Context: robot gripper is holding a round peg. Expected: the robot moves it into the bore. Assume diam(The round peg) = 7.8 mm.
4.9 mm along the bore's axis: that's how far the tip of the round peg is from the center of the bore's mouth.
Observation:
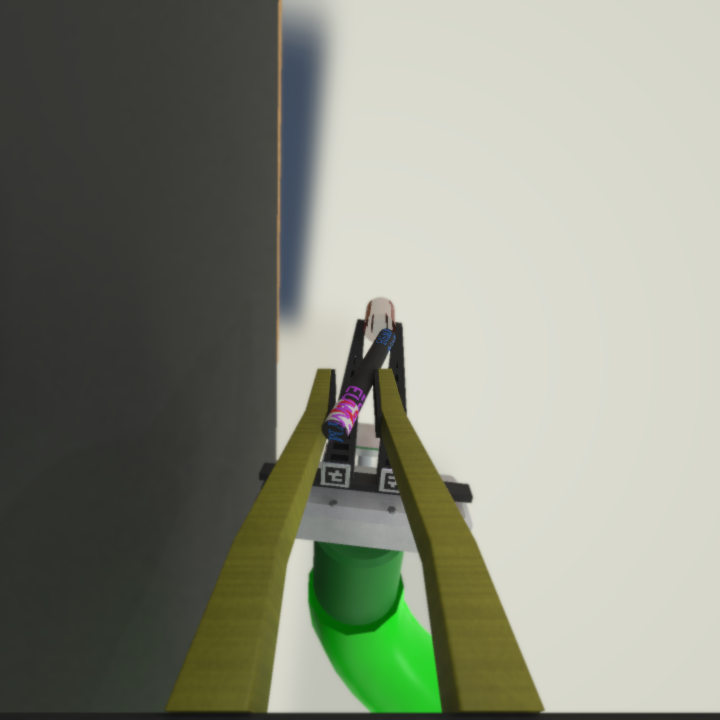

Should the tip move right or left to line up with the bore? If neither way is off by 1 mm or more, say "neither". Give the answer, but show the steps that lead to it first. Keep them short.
Tip at [387, 336], bore at [379, 329]
Gap along the axis ≈ 4.9 mm
Pushed straight in, it lands at [387, 331]
Its miss has a component of 7.8 px right
Scale that way ≈ 2.17 px/mm
Offset = 7.8 / 2.17 = 3.6 mm
So: Left

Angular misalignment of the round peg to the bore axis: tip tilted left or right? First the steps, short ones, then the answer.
Tip at [387, 336]
50 mm back along its center line: [352, 399]
If it were straight, that would be at [386, 403]
The difference has a component of 34.5 px left
At about 3.12 px/mm, that's 34.5 / 3.12 = 11.1 mm
Its tail end leans asin(11.1 / 50) = 13° that way, so its tip points right
So: Right
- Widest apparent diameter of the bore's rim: 17 px
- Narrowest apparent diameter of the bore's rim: 16 px
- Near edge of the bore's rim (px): [379, 321]
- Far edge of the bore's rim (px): [379, 337]
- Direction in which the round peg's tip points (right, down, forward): [0.31, -0.47, 0.83]
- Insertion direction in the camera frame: [0.09, -0.49, 0.87]
